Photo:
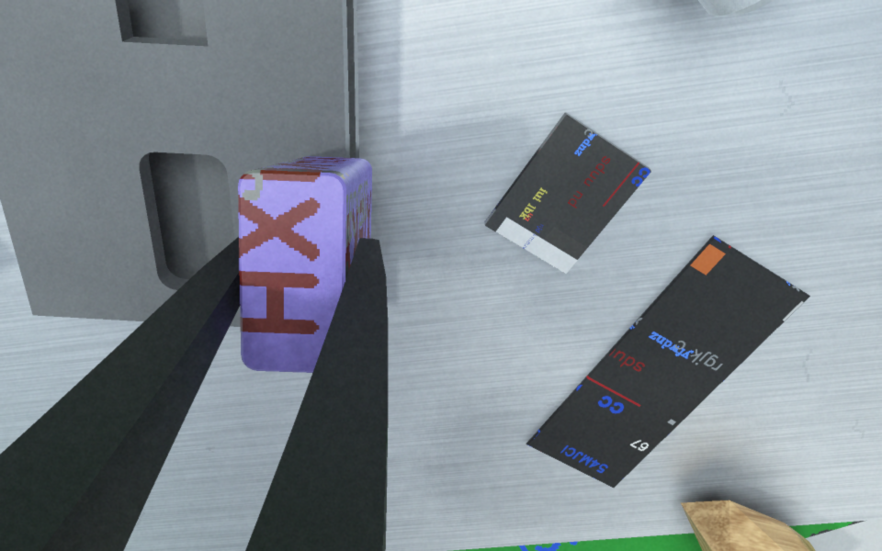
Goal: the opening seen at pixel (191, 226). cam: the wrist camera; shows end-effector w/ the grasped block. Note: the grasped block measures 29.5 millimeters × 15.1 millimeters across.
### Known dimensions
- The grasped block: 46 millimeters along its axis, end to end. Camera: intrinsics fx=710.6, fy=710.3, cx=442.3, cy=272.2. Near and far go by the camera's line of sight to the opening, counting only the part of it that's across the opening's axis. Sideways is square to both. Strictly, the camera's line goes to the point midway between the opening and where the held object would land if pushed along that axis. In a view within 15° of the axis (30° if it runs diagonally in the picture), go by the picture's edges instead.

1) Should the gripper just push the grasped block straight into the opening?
No. Tilt the grasped block's tail end 7.1° to the right and 16.2° further from the camera, pivoting on its tip. Move the grasped block 25.4 mm to the left and 19.3 mm further from the camera. Then push it straight in.
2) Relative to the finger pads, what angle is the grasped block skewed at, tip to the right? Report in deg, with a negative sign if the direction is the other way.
-2.3
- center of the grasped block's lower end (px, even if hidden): (334, 229)
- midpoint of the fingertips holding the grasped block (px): (313, 244)
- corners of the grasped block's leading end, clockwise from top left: (299, 157), (370, 160), (367, 298), (299, 295)
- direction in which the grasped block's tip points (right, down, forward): [-0.02, -0.20, 0.98]
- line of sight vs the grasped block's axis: 11.2°
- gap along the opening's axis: 4.6 mm
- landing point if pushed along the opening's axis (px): (338, 220)
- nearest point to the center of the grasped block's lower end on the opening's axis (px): (183, 235)
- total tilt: 17.6°
